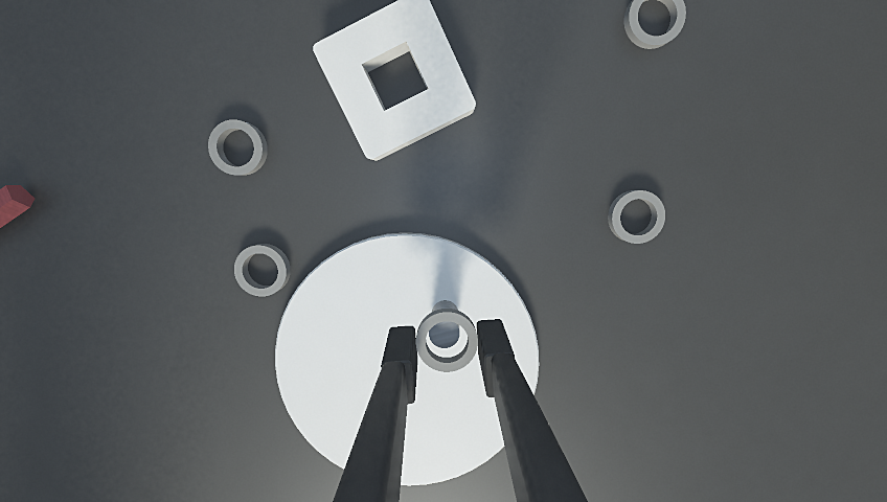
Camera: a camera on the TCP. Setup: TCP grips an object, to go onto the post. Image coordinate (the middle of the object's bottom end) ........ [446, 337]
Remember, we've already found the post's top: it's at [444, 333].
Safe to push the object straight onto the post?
Yes. It's lined up and straight, so guide it straight on.
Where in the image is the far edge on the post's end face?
[443, 348]
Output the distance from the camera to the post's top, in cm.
16.9 cm
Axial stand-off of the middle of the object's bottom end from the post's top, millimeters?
3 mm
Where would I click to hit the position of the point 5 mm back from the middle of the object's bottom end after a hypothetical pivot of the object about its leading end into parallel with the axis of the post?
[446, 342]
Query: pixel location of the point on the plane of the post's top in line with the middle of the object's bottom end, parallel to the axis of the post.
[446, 334]
